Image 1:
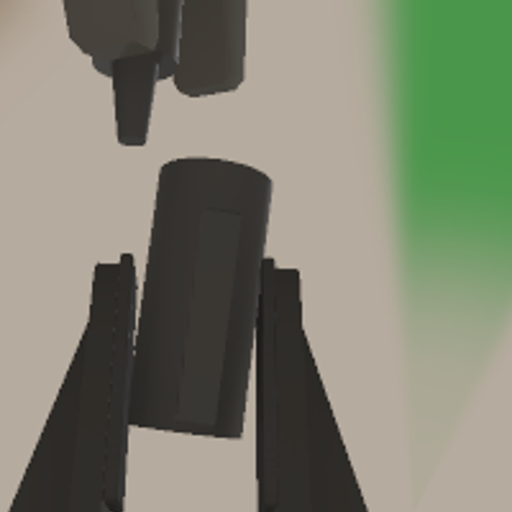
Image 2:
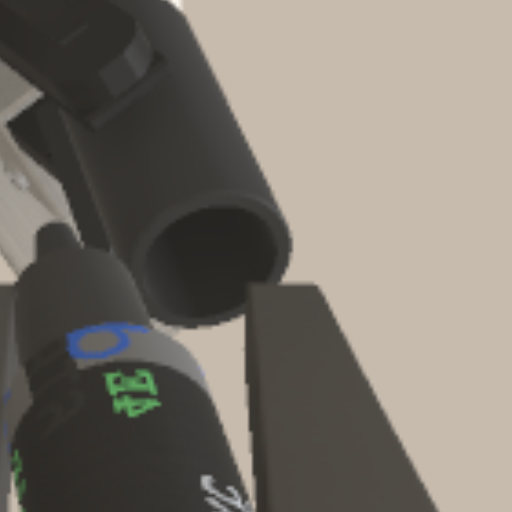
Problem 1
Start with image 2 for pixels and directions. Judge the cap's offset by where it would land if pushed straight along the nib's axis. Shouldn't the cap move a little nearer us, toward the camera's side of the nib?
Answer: Yes
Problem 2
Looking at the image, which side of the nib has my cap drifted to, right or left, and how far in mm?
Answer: Right, 12 mm
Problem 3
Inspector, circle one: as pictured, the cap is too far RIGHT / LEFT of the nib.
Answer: Right
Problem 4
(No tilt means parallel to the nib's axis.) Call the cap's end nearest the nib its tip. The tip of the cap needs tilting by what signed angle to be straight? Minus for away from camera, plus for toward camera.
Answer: +5.8°
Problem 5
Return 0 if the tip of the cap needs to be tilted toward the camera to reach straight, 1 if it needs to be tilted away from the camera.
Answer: 0
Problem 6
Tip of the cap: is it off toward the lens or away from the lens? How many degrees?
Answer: Away from the lens, 5.8°
